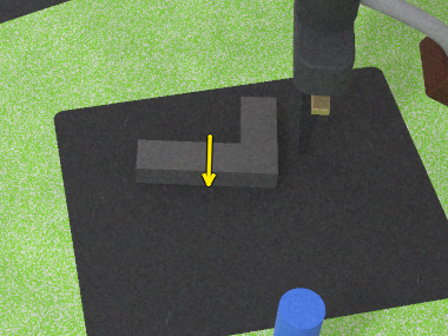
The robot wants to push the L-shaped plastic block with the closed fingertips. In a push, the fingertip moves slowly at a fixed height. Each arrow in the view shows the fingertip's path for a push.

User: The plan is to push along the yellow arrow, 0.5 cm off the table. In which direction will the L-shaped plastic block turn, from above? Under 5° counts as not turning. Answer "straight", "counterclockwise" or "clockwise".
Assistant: counterclockwise

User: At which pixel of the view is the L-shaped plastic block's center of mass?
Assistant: [223, 152]

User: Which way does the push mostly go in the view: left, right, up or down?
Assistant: down

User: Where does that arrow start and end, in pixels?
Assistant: From [210, 136] to [208, 184]
